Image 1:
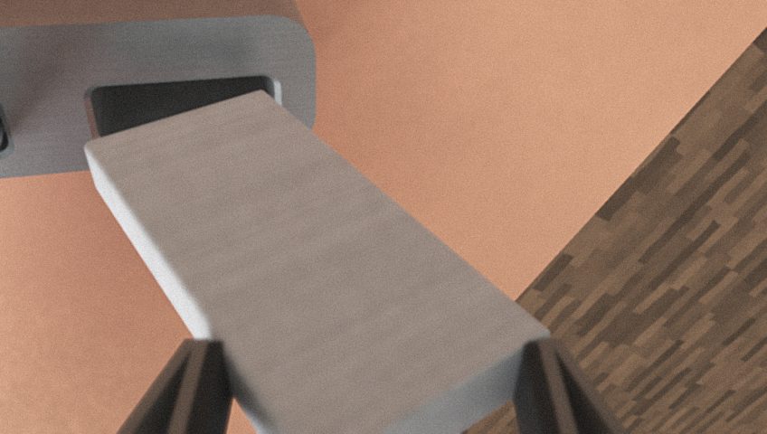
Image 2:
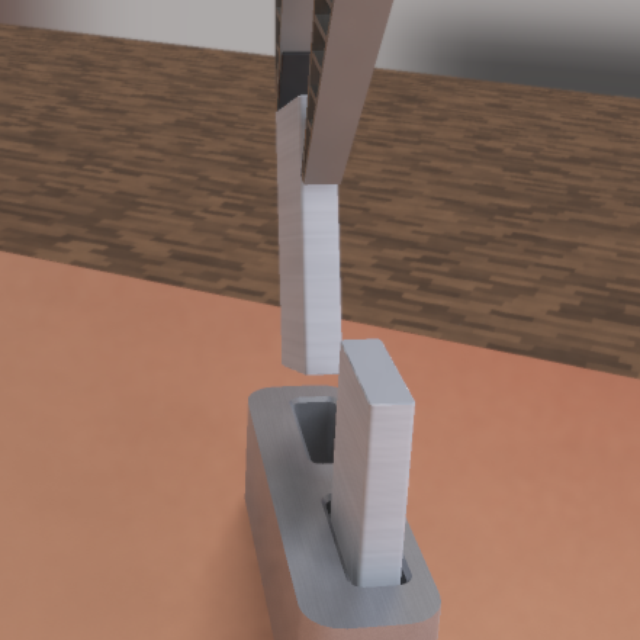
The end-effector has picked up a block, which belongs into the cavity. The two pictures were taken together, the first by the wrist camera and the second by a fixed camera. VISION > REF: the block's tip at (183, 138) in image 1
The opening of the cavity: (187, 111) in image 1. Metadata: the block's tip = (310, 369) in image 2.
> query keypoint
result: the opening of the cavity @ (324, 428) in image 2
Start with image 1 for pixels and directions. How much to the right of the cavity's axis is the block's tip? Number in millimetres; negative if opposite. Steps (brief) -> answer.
Tip at (183, 138), cavity at (187, 111)
Gap along the axis ≈ 22.3 mm
Pushed straight in, it lands at (180, 90)
Its miss has a component of 5.8 px to the left
Scale that way ≈ 4.29 px/mm
Offset = 5.8 / 4.29 = 1.4 mm
Final answer: -1.4
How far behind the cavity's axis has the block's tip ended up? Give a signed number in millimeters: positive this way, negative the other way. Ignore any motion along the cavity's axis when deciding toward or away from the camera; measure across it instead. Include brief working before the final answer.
Image 1: tip at (183, 138), cavity at (187, 111)
Image 2: tip at (310, 369), cavity at (324, 428)
Let g be the gap along the axis, d the offset away from image 1's camera, and s the offset to the right in image 1
s ≈ -1.4 mm
In image 1 it looks 5.5 mm out along the axis: 0.48 g + 0.88 d + 0.01 s = 5.5
In image 2 it looks 18.6 mm out along the axis: 0.88 g + 0.08 d + 0.47 s = 18.6
Solving: g = 22.4 mm, d = -6.0 mm
Final answer: -6.0
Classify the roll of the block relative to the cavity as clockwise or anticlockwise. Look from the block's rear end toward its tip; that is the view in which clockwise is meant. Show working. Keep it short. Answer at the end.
Across its tip, its midline runs from (89, 167) to (266, 111)
Matched to the cavity, that would run from (88, 164) to (267, 115)
So it's rolled about 3° anticlockwise
Final answer: Anticlockwise
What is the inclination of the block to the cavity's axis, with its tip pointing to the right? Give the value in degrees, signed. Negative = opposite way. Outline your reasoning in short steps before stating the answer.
Tip at (183, 138)
50 mm back along its center line: (301, 268)
If it were straight, that would be at (196, 298)
The difference has a component of 108.5 px to the right
At about 6.19 px/mm, that's 108.5 / 6.19 = 17.5 mm
Its rear end leans asin(17.5 / 50) = 20° that way, so its tip points to the left
Final answer: -20
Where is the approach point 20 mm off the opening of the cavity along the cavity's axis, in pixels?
(191, 155)
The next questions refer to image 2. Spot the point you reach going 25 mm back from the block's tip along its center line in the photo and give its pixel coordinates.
(308, 292)
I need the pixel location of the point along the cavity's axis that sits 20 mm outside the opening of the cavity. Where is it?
(327, 373)
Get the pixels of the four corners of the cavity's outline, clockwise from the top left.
(292, 399), (334, 397), (360, 459), (313, 462)
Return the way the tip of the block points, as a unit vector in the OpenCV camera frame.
[0.03, 1.00, -0.05]
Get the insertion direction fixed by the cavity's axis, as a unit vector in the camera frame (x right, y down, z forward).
[-0.05, 0.95, 0.30]
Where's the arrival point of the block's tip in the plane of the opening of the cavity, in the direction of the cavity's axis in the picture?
(307, 430)
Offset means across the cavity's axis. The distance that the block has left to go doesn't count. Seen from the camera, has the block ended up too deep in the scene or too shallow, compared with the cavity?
Too shallow
